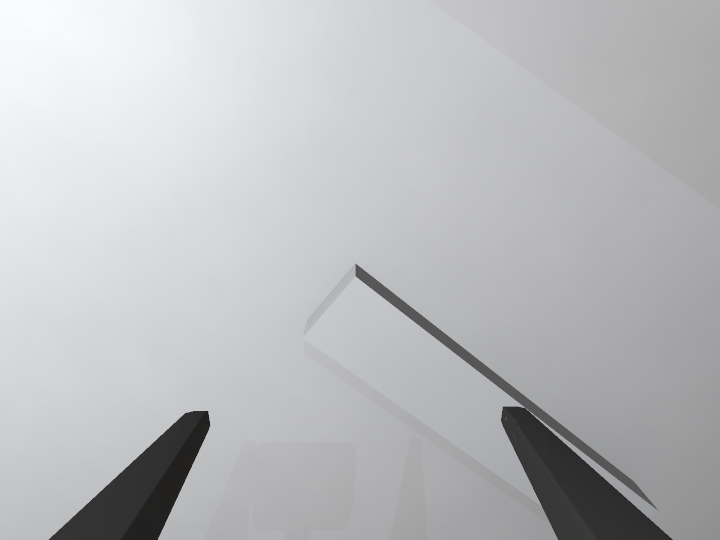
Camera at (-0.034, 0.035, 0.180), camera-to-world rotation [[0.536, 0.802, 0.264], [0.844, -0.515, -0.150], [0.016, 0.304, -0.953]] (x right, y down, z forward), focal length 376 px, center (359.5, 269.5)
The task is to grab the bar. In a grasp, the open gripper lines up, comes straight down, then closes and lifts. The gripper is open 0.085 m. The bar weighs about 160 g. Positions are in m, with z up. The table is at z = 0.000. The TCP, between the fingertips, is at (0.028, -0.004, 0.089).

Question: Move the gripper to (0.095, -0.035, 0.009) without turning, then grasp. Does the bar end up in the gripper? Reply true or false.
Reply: false

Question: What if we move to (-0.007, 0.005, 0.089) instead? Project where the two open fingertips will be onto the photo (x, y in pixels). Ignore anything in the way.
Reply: (149, 310) and (473, 306)

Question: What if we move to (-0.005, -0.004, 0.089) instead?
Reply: (128, 330) and (447, 327)

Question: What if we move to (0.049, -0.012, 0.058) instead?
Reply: (256, 410) and (475, 407)

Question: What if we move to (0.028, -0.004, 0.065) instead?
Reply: (234, 372) and (476, 369)

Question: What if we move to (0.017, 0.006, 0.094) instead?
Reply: (204, 386) and (524, 382)

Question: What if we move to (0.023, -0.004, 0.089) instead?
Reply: (196, 404) and (493, 400)
